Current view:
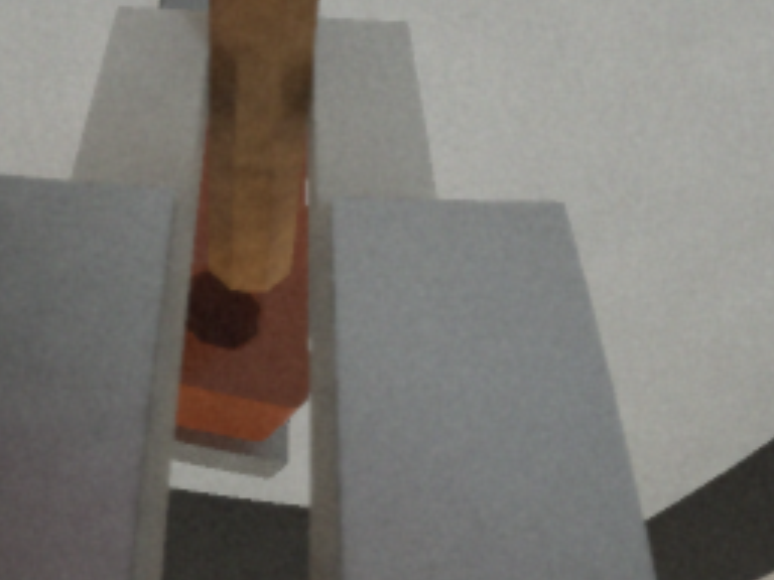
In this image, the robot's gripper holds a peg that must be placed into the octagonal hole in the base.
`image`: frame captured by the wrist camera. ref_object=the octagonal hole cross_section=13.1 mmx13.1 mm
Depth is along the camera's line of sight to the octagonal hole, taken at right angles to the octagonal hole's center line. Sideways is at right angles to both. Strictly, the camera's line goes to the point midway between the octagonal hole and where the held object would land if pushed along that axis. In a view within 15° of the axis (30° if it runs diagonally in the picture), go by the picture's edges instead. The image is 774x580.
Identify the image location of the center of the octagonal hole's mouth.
(219, 306)

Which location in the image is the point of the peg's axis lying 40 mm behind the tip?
(261, 35)

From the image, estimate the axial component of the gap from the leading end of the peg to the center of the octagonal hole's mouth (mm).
10.9 mm

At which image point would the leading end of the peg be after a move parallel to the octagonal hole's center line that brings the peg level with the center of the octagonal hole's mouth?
(223, 297)

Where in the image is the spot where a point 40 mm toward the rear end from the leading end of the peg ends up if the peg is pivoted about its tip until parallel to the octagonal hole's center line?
(385, 61)

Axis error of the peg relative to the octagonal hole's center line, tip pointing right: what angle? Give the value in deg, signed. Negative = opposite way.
+19

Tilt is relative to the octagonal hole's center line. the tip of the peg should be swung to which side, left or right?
left

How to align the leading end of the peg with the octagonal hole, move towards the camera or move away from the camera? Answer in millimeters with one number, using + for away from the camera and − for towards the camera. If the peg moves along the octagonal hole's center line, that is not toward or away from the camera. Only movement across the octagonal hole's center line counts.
-1.9
